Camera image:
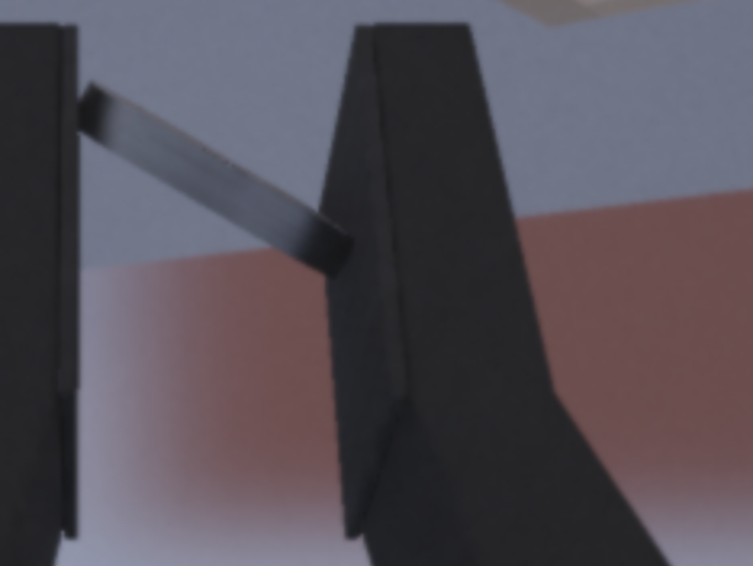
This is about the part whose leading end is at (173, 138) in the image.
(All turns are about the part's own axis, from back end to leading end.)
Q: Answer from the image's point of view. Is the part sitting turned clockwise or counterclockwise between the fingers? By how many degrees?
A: clockwise, 30°
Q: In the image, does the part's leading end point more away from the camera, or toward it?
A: away
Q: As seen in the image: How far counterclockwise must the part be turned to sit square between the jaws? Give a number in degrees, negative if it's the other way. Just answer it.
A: +30
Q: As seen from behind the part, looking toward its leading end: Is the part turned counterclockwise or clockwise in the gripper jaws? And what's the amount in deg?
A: clockwise, 30°
